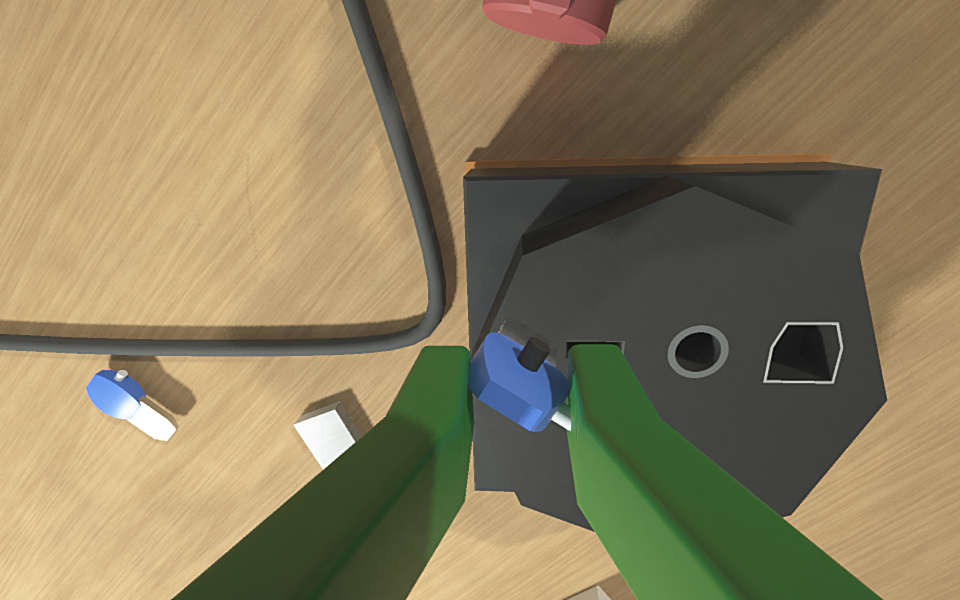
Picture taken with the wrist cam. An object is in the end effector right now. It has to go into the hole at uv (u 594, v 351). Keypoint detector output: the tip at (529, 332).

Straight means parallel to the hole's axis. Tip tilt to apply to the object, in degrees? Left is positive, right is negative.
+4°

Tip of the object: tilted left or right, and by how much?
Right by 4°

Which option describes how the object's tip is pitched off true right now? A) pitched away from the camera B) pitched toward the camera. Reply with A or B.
A

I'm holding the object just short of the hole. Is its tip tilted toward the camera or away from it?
Away from the camera.

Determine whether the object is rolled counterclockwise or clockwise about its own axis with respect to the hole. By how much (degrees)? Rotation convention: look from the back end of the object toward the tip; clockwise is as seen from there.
30° clockwise

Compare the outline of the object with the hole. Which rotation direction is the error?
Clockwise

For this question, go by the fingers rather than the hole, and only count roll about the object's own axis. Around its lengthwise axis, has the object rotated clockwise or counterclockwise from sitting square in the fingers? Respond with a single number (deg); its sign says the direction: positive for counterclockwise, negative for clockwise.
-32

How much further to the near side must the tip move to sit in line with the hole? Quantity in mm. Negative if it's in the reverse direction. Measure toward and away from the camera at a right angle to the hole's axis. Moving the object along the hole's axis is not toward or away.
-14.9
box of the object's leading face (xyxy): [512, 319, 547, 346]
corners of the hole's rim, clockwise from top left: (566, 342), (622, 342), (621, 360), (566, 359)
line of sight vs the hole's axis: 28°
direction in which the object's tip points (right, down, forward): [0.18, -0.22, 0.96]
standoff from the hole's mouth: 14.8 mm
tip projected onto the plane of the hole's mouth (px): (528, 307)
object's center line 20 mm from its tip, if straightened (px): (532, 380)
